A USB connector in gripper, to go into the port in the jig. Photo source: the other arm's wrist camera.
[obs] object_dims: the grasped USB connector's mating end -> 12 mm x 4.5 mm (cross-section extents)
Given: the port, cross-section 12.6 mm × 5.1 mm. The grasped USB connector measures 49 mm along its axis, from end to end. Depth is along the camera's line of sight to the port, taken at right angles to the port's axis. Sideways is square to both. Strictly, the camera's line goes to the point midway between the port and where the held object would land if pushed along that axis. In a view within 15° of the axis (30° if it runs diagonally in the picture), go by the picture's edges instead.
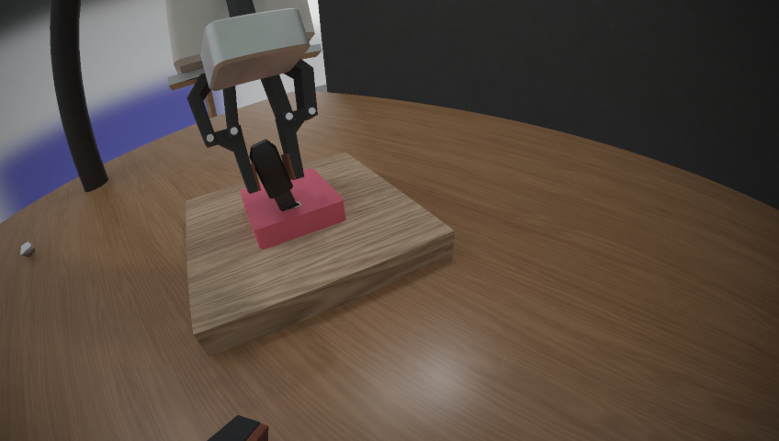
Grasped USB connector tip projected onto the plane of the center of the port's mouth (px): x=288, y=207

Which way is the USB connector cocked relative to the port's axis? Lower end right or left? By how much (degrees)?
Right, 11°

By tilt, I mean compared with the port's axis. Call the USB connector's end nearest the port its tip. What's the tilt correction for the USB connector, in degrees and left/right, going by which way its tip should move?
11° left
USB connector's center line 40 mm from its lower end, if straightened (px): x=275, y=151
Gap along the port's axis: 1.3 mm

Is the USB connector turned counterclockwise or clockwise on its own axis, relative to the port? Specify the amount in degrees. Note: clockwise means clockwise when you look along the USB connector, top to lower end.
0°
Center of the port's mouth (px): x=290, y=206
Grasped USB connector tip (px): x=287, y=205
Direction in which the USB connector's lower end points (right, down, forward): [0.24, 0.78, 0.58]

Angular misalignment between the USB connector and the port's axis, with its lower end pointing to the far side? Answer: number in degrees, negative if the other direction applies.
0
